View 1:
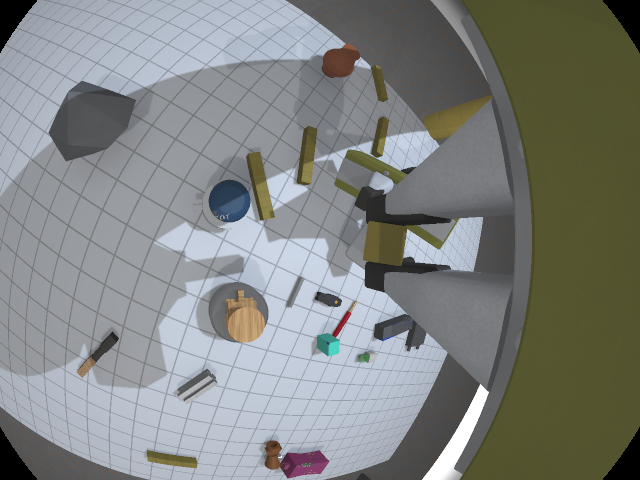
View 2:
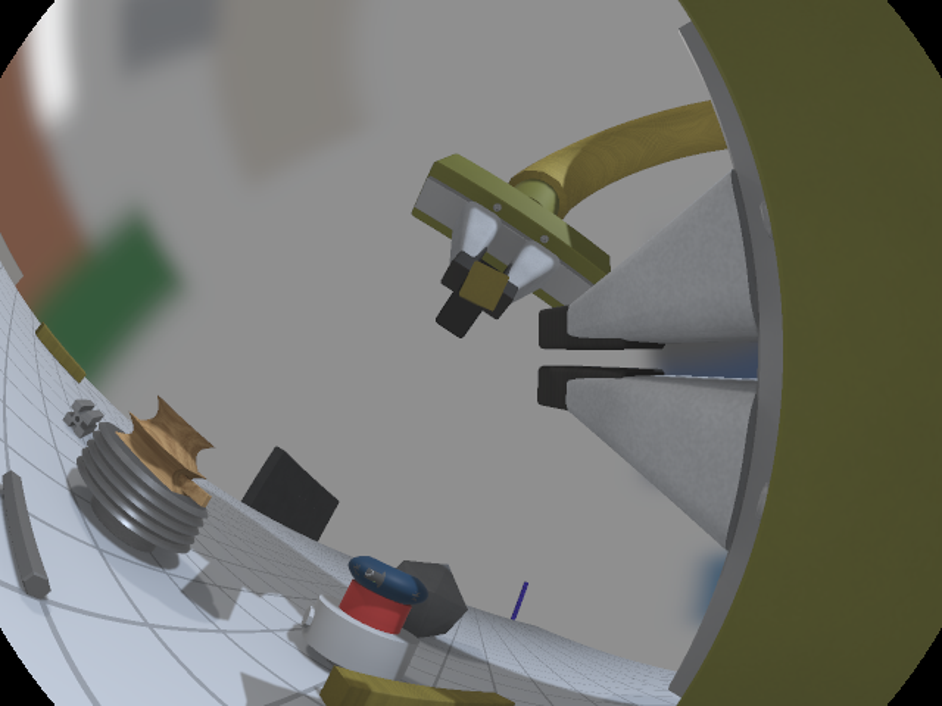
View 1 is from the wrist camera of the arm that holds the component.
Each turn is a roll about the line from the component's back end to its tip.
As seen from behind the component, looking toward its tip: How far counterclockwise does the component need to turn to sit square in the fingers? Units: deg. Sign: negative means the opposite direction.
8
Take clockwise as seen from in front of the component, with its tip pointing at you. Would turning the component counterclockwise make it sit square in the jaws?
No
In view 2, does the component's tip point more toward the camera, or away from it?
Toward
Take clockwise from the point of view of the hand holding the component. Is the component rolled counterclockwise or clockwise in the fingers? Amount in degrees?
Clockwise, 8 degrees
